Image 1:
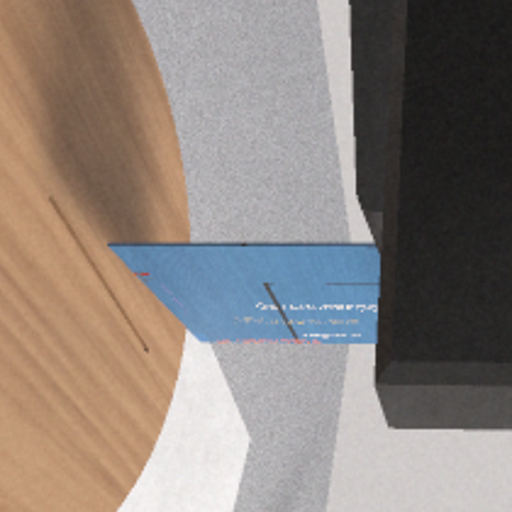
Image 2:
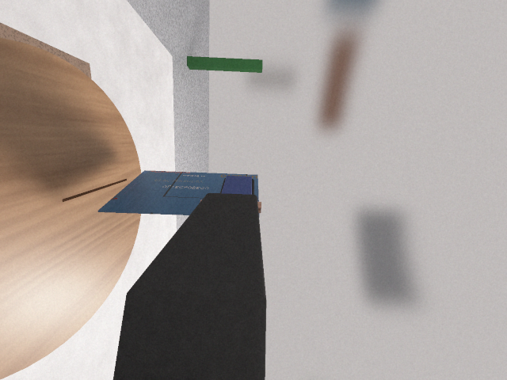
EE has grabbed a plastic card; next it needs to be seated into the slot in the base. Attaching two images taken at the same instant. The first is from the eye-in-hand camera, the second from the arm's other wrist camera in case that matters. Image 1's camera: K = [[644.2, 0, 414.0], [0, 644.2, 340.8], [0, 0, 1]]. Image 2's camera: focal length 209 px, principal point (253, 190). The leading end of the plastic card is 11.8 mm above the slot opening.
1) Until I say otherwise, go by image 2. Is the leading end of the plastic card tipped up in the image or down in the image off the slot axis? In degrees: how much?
0 deg
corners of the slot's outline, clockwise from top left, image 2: (63, 198), (125, 178), (126, 180), (64, 201)
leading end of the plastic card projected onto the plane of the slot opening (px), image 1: (113, 299)
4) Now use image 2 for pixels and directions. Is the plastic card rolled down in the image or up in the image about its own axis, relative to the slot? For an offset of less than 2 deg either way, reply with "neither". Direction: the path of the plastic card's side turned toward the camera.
down
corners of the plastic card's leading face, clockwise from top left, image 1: (110, 245), (198, 337), (197, 340), (110, 249)
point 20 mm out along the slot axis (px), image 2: (133, 189)
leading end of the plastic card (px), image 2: (125, 187)
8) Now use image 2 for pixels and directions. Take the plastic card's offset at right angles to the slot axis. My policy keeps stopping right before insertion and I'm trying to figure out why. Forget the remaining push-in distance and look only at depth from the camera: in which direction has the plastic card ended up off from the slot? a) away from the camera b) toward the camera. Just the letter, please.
a
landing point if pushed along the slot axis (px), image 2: (106, 186)
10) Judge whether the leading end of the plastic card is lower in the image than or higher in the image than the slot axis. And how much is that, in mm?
higher, 0.8 mm
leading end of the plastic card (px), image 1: (160, 300)
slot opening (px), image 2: (101, 188)
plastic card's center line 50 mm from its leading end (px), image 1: (364, 301)
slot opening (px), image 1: (105, 284)
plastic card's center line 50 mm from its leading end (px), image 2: (203, 190)
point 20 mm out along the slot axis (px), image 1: (187, 285)
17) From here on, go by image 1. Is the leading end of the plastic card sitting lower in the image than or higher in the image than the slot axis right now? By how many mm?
lower, 3.6 mm
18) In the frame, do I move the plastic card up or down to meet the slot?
up
